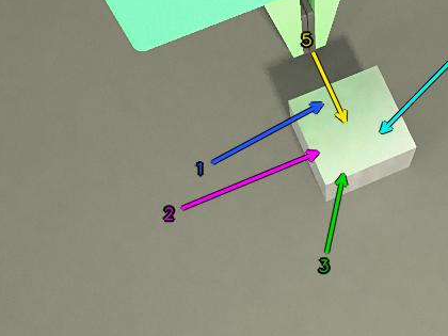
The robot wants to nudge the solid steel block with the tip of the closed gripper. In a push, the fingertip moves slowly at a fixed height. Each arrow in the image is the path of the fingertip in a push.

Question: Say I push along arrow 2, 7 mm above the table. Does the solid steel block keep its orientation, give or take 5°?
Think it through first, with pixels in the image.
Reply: The push goes from [182, 208] to [316, 152].
In the image, it goes mostly right.
The center of mass is at [350, 135].
The push's line passes through the center of mass.
Pushing right, through the center of mass, slides it with almost no turn.
Answer: Yes.
